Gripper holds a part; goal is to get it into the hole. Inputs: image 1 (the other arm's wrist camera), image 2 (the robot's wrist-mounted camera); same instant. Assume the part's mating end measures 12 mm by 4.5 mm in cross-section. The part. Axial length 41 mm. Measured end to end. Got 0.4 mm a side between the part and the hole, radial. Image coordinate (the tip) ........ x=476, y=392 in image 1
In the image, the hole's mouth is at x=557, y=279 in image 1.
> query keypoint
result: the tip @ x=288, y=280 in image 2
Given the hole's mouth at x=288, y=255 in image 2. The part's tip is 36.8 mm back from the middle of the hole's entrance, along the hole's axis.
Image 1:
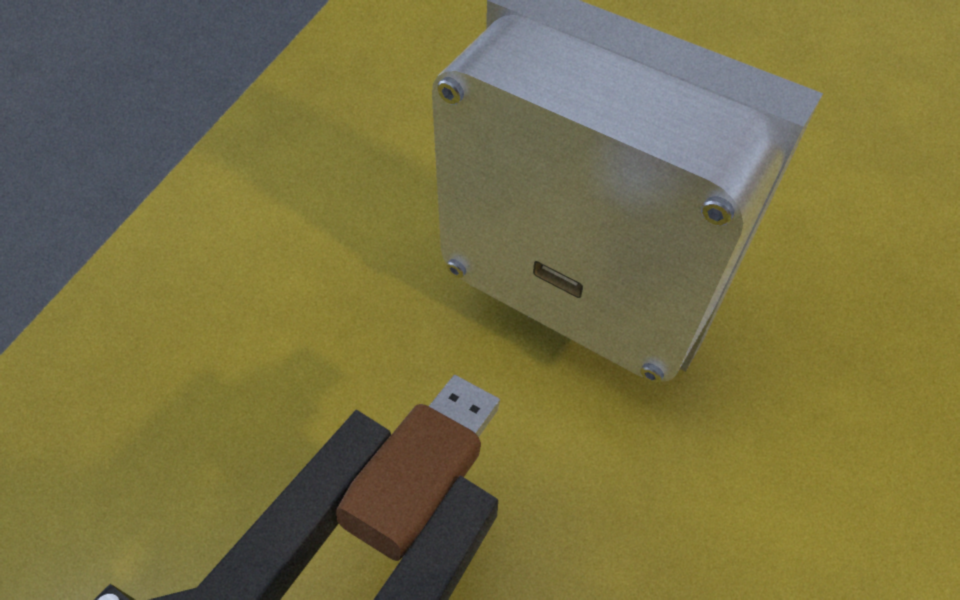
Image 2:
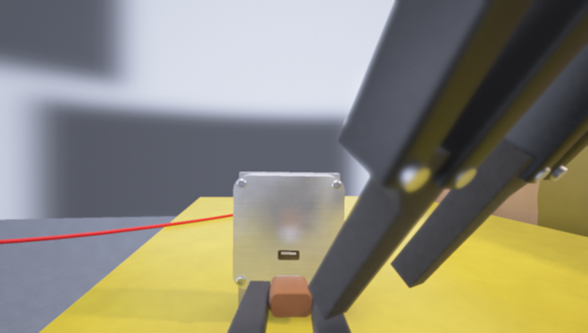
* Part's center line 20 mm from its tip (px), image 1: x=427, y=456
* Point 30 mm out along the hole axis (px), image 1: x=492, y=368
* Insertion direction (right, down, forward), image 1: [0.55, -0.69, 0.47]
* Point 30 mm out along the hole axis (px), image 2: x=287, y=274
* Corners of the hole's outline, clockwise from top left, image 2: x=278, y=250, x=298, y=251, x=298, y=259, x=278, y=259
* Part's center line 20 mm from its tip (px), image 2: x=289, y=290
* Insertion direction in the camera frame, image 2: [-0.01, -0.03, 1.00]
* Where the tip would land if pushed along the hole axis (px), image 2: x=288, y=255
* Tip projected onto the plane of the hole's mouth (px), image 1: x=558, y=280
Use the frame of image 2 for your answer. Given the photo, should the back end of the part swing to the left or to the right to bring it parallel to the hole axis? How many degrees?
2.1 deg left
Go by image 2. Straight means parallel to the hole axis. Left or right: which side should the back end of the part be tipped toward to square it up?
Left
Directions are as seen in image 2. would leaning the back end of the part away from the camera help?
yes
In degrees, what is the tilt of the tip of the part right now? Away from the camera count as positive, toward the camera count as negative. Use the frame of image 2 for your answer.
+11.3°
